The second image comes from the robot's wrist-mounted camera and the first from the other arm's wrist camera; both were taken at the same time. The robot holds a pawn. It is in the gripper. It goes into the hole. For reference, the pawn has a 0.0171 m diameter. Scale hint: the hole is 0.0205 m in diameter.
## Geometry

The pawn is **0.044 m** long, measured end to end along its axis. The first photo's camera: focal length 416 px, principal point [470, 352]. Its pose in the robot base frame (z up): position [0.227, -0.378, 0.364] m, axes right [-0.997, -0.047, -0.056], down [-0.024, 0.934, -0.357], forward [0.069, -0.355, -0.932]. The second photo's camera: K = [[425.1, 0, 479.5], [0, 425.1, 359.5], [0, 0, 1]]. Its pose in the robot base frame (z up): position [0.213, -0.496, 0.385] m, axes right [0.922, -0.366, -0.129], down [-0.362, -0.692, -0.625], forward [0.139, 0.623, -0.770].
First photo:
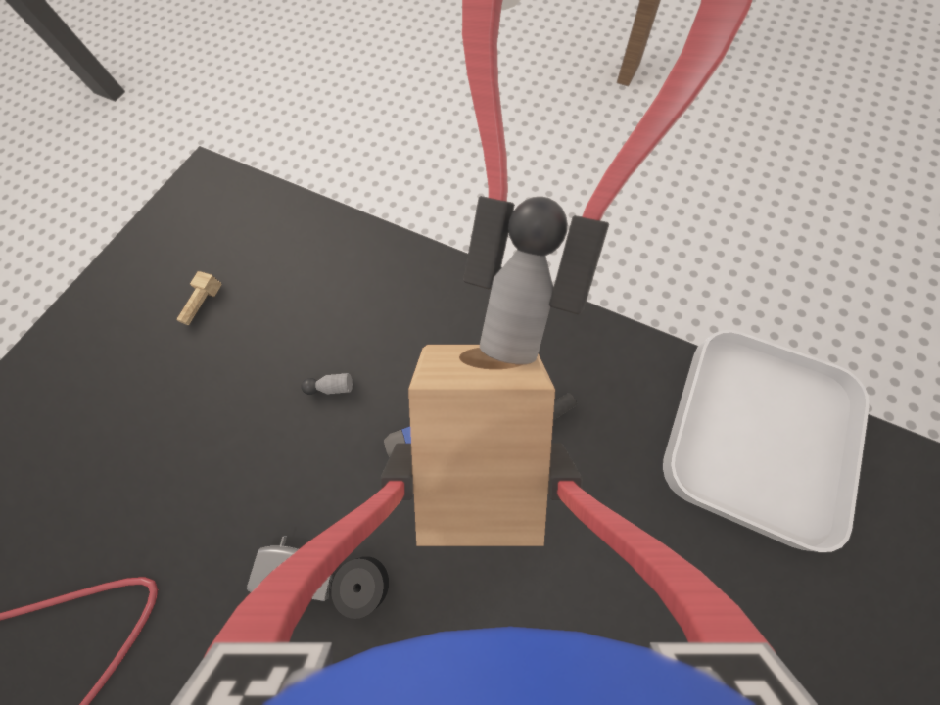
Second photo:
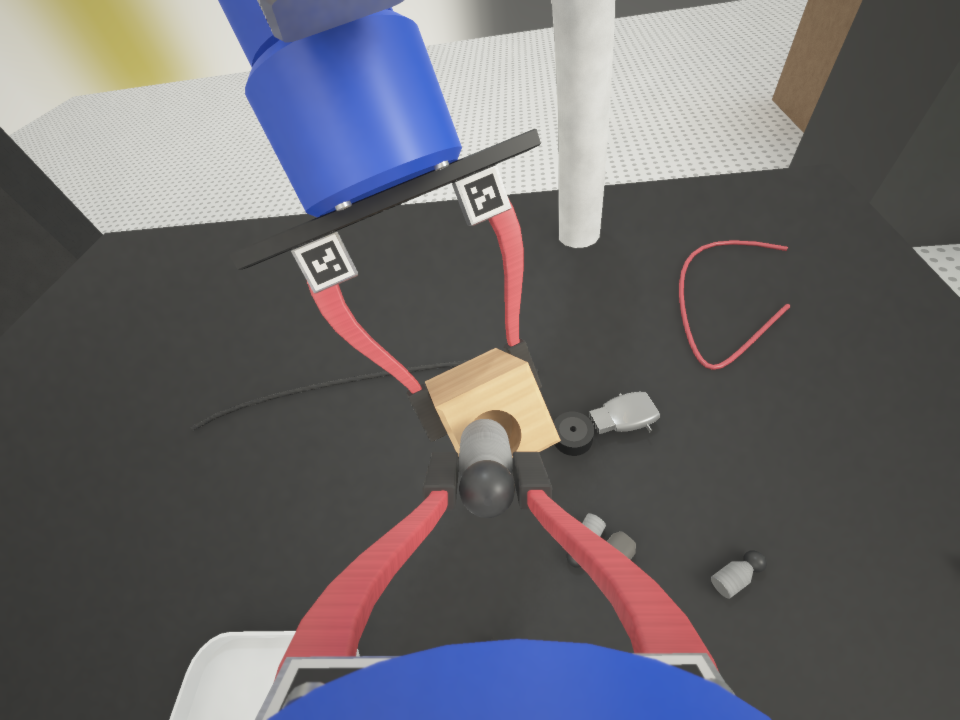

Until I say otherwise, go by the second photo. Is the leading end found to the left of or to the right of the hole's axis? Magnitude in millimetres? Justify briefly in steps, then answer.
Leading end at [484, 441], hole at [494, 437]
Gap along the axis ≈ 1.6 mm
Pushed straight in, it lands at [483, 439]
Its miss has a component of 11.0 px left
Scale that way ≈ 2.69 px/mm
Offset = 11.0 / 2.69 = 4.1 mm
Answer: left, 4.1 mm
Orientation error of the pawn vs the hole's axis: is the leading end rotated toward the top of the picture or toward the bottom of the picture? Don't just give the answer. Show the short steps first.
Leading end at [484, 441]
30 mm back along its center line: [486, 478]
If it were straight, that would be at [506, 474]
The difference has a component of 3.4 px toward the bottom of the picture
At about 3.29 px/mm, that's 3.4 / 3.29 = 1.0 mm
Its tail end leans asin(1.0 / 30) = 2° that way, so its leading end points toward the top of the picture
Answer: up
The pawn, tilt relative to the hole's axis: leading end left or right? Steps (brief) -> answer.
Leading end at [484, 441]
30 mm back along its center line: [486, 478]
If it were straight, that would be at [506, 474]
The difference has a component of 19.1 px left
At about 3.37 px/mm, that's 19.1 / 3.37 = 5.7 mm
Its tail end leans asin(5.7 / 30) = 11° that way, so its leading end points right
Answer: right
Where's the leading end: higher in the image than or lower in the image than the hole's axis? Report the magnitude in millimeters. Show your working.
Leading end at [484, 441], hole at [494, 437]
Gap along the axis ≈ 1.6 mm
Pushed straight in, it lands at [483, 439]
Its miss has a component of 1.8 px toward the bottom of the picture
Scale that way ≈ 2.66 px/mm
Offset = 1.8 / 2.66 = 0.7 mm
Answer: lower, 0.7 mm
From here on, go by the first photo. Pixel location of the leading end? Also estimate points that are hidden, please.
[507, 353]
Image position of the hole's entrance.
[493, 357]
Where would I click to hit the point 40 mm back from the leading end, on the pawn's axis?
[541, 211]
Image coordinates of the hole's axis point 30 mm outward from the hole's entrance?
[495, 253]
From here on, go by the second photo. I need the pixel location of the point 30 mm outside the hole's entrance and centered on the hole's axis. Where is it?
[517, 468]
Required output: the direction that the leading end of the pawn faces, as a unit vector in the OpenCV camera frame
[-0.01, -0.17, 0.99]
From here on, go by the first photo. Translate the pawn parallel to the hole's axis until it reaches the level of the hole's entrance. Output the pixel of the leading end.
[507, 358]
